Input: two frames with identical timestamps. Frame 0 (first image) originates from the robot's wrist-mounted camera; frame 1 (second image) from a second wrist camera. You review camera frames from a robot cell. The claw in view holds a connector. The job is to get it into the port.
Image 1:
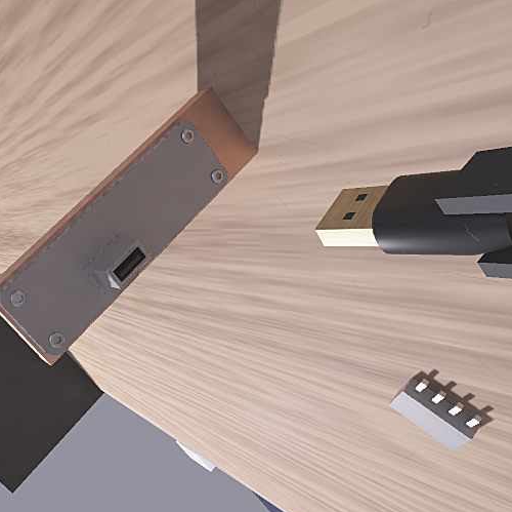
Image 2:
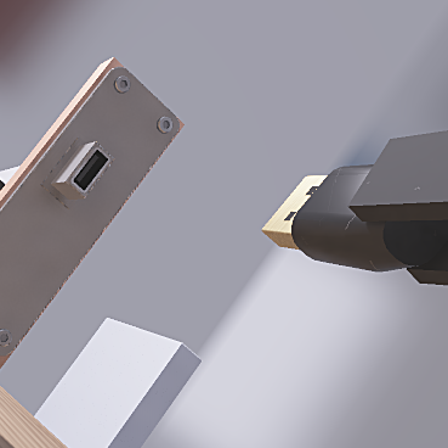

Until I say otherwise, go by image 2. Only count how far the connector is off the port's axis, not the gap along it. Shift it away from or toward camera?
Away
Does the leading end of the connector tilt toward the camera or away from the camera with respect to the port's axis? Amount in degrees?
away, 11 degrees
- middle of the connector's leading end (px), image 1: (333, 217)
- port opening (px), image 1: (129, 264)
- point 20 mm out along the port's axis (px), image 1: (157, 267)
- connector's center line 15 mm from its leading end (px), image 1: (409, 213)
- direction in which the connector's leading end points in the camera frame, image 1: [-0.58, 0.02, 0.81]
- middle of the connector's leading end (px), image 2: (292, 211)
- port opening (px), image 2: (90, 170)
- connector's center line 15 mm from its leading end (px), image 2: (345, 214)
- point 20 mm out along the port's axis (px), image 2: (120, 164)
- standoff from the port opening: 88.6 mm
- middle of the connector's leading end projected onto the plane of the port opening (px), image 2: (88, 214)
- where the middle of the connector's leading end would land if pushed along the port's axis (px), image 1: (136, 225)
